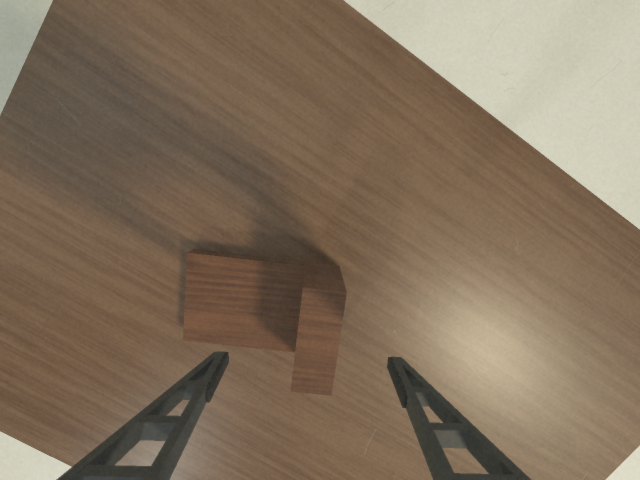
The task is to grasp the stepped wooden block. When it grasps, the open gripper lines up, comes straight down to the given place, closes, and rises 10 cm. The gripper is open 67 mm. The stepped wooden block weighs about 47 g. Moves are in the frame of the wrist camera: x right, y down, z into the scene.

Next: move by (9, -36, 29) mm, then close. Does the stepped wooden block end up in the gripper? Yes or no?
No
